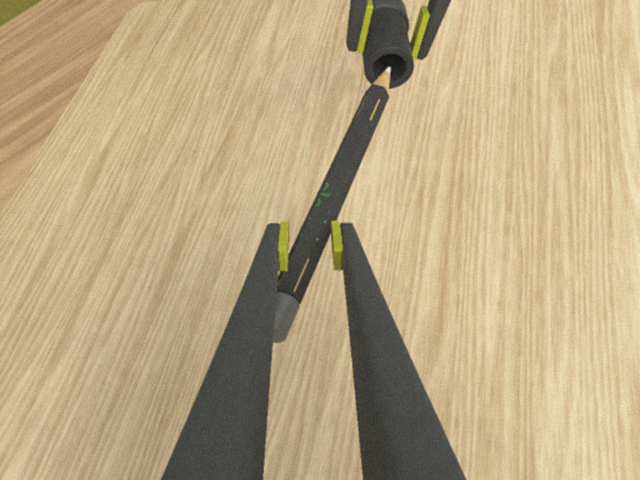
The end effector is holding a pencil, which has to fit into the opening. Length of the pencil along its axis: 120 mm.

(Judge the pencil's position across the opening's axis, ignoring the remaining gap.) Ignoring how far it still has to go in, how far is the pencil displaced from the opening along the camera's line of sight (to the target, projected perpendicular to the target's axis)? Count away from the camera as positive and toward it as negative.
-1.3 mm
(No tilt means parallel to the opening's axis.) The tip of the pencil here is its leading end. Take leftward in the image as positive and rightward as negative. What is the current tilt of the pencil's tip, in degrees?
-21°
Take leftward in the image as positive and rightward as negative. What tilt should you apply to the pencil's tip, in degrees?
21°
